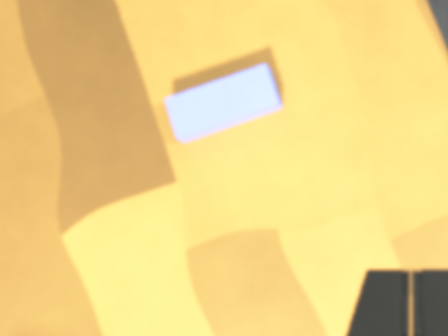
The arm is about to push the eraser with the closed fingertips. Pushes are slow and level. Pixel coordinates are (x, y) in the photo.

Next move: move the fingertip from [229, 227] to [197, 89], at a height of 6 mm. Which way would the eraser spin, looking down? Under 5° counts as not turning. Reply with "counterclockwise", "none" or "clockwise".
clockwise
